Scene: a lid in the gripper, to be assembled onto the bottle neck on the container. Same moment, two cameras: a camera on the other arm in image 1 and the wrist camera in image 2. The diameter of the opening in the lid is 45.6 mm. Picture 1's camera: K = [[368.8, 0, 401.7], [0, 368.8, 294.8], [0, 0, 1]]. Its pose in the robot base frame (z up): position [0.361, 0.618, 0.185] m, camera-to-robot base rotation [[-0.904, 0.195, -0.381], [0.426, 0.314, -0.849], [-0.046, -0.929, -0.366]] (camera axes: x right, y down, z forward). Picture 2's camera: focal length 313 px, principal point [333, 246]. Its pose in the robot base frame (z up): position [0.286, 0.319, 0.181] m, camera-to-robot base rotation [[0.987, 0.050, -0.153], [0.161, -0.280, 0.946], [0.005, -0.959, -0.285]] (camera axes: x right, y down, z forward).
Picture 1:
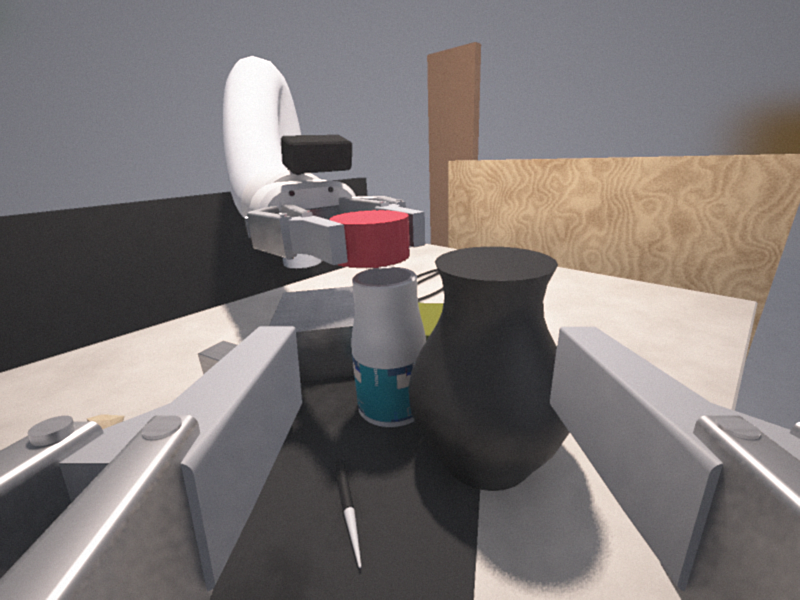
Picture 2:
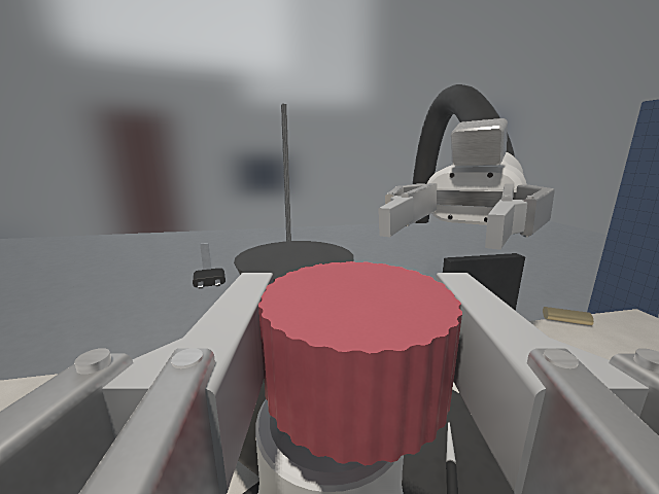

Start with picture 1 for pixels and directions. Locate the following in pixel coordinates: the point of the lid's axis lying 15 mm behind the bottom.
[370, 235]
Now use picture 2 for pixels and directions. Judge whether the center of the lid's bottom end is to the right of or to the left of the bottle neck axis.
Right
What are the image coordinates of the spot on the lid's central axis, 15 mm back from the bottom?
[357, 334]
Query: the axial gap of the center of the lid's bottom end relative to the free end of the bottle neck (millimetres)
14.0
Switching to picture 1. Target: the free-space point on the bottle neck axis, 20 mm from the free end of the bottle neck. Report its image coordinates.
[382, 247]
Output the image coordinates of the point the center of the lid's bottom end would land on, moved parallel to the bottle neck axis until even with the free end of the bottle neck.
[373, 277]
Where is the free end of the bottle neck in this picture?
[384, 275]
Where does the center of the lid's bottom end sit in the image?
[372, 257]
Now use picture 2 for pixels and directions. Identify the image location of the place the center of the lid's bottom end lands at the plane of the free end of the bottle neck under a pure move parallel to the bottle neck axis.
[354, 420]
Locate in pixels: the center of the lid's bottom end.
[355, 380]
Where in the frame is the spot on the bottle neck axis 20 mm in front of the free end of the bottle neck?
[331, 357]
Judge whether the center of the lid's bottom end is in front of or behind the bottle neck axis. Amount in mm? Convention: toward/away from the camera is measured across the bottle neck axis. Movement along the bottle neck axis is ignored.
2.1 mm in front
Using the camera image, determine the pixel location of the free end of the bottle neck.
[330, 413]
